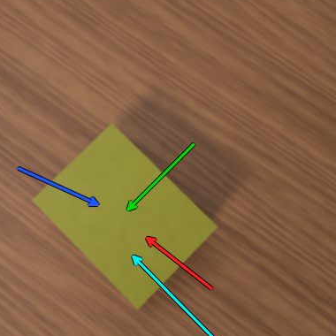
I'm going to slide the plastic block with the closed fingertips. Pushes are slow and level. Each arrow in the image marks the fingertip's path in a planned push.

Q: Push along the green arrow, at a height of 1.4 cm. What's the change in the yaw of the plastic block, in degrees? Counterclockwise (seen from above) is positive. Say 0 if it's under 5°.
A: 0
